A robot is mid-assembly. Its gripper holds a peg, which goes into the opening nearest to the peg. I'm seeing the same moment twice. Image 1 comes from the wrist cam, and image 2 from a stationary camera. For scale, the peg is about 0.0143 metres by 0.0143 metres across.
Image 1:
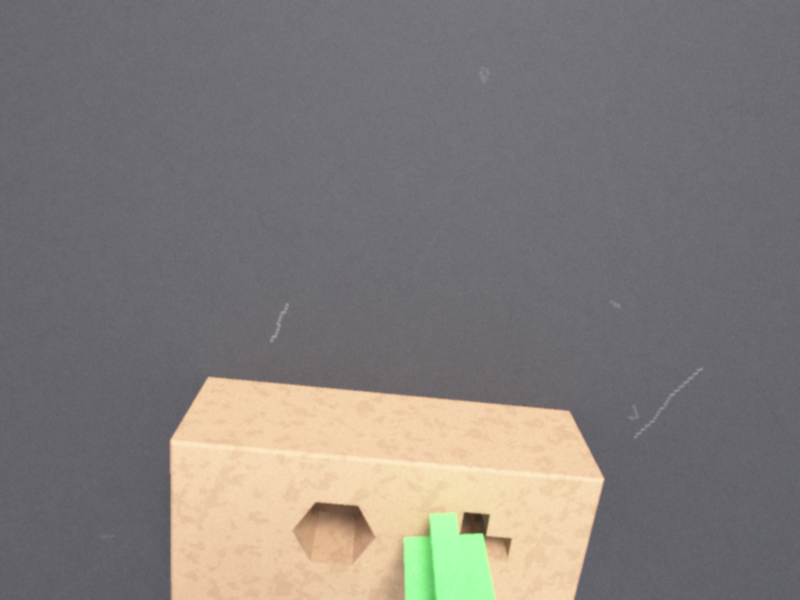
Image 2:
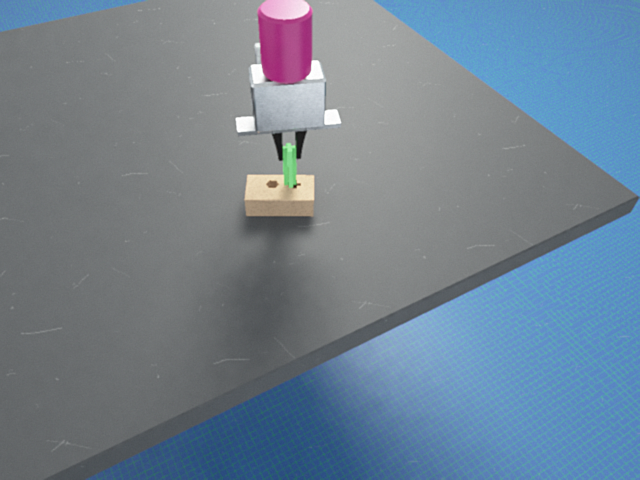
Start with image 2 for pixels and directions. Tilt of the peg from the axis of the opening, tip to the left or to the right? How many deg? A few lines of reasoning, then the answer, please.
Tip at (290, 184)
50 mm back along its center line: (289, 149)
If it were straight, that would be at (289, 149)
The difference has a component of 0.0 px to the right
At about 0.93 px/mm, that's 0.0 / 0.93 = 0.0 mm
Its back end leans asin(0.0 / 50) = 0° that way
Answer: 0°

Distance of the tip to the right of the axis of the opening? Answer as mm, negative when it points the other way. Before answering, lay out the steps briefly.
Tip at (290, 184), opening at (294, 184)
Gap along the axis ≈ 0.1 mm
Pushed straight in, it lands at (290, 184)
Its miss has a component of 4.6 px to the left
Scale that way ≈ 0.87 px/mm
Offset = 4.6 / 0.87 = 5.3 mm
Answer: -5.3

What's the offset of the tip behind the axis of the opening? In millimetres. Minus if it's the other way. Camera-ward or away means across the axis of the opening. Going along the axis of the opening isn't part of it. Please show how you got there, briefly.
Image 2: tip at (290, 184), opening at (294, 184)
Image 1: tip at (443, 542), opening at (471, 545)
Let g be the gap along the axis, d the offset away from image 2's camera, and s the offset to the right in image 2
s ≈ -5.2 mm
In image 2 it looks 0.4 mm out along the axis: 0.74 g + 0.67 d = 0.4
In image 1 it looks -1.2 mm out along the axis: 0.65 g - 0.74 d + 0.18 s = -1.2
Solving: g = 0.1 mm, d = 0.5 mm
Answer: +0.5

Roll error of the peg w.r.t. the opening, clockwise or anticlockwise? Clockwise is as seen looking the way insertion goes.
anticlockwise

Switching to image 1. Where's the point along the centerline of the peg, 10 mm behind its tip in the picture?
(447, 583)

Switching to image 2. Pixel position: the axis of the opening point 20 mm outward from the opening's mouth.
(294, 170)

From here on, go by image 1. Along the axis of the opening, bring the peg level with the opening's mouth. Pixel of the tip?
(443, 542)

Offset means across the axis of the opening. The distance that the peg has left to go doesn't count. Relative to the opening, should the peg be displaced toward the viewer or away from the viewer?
Away from the viewer

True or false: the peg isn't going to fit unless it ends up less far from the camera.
False
